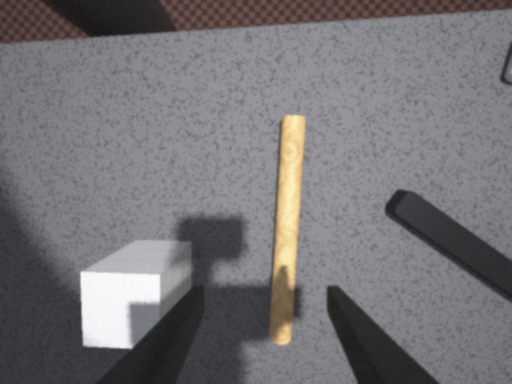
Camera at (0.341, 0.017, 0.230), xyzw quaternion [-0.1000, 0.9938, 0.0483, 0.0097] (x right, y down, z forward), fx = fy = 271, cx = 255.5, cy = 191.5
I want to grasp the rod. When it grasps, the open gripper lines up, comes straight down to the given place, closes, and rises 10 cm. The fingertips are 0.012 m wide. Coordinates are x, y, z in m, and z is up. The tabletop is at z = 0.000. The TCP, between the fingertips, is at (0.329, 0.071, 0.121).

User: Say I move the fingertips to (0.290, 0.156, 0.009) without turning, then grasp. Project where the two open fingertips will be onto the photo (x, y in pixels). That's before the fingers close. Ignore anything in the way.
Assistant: (260, 337) and (319, 337)

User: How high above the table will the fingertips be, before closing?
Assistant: 0.009 m

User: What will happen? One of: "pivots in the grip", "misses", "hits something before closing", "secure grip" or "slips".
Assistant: secure grip

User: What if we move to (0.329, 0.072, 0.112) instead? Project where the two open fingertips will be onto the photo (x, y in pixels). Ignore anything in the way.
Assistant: (208, 289) and (321, 289)

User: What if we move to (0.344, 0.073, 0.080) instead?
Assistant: (195, 261) and (284, 261)

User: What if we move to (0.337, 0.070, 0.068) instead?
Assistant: (211, 251) and (294, 251)

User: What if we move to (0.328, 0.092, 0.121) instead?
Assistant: (197, 343) and (317, 343)
